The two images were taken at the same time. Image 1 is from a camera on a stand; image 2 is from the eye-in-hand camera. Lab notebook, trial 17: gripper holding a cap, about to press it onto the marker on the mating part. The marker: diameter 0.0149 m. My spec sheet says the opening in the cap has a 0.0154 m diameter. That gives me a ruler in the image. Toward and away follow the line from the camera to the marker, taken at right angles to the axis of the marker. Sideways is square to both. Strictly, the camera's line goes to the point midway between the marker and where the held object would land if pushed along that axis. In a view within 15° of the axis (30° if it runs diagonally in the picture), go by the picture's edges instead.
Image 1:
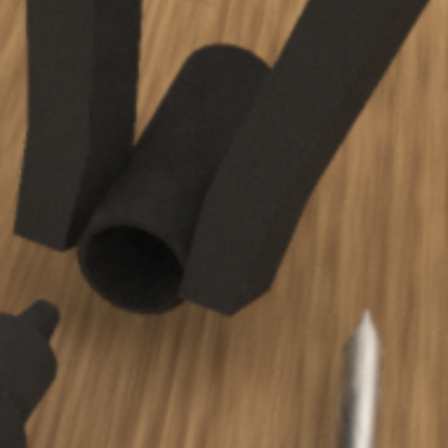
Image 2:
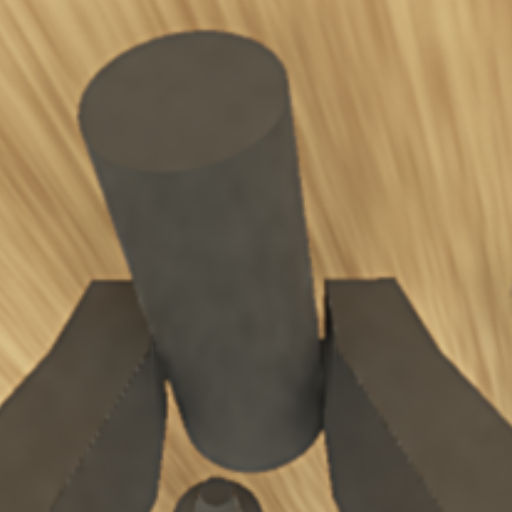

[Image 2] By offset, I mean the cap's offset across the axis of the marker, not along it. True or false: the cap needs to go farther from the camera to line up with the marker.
False

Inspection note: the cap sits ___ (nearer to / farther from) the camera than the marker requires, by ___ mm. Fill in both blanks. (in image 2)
Farther from, 2 mm

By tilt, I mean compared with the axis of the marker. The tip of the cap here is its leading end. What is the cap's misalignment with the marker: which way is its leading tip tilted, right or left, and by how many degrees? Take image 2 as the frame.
Right, 7 degrees

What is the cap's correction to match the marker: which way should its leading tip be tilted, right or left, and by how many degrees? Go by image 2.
Left, 7 degrees

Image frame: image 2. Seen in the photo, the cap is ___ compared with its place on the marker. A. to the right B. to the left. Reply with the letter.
A
